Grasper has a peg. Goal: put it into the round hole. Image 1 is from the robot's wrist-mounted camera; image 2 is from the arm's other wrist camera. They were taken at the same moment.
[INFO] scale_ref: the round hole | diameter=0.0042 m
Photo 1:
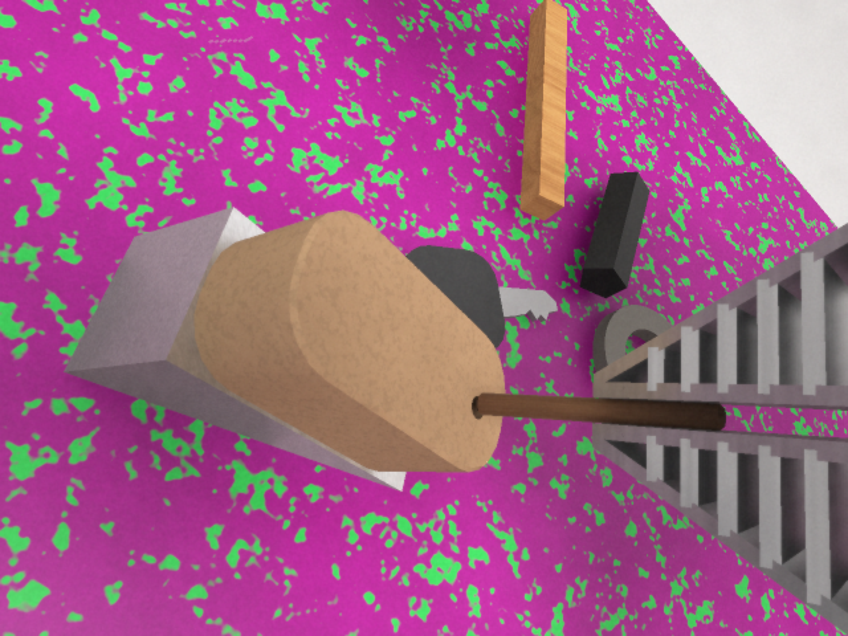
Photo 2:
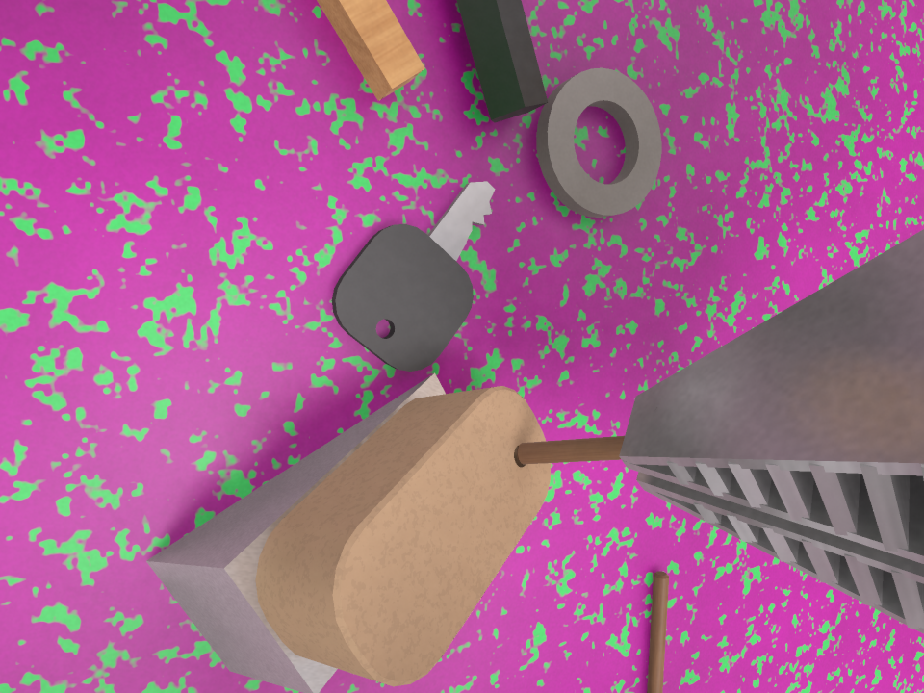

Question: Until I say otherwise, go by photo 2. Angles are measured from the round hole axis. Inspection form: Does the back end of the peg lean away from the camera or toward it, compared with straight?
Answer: The back end leans 7° away from the camera.
